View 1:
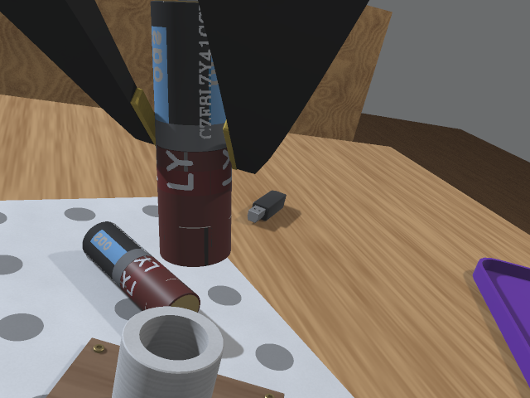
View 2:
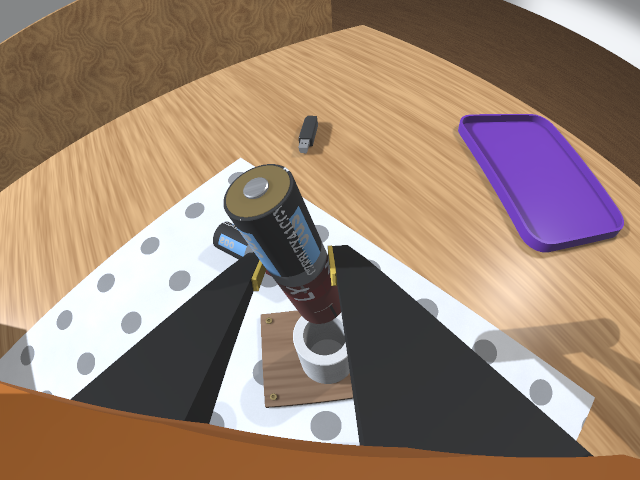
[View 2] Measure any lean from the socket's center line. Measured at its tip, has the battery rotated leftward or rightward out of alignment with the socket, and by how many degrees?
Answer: Rightward, 12°
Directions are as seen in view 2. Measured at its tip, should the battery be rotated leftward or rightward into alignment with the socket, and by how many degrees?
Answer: Leftward, 12°
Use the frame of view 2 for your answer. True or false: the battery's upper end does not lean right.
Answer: true
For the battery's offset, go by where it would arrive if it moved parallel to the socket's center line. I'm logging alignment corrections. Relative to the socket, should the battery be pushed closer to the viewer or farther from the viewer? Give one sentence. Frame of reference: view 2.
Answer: It should be pushed closer to the viewer.
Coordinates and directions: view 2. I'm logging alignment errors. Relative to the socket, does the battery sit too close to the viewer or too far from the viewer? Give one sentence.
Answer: It sits too far from the viewer.
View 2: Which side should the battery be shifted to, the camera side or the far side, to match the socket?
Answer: The camera side, 4.1 mm.
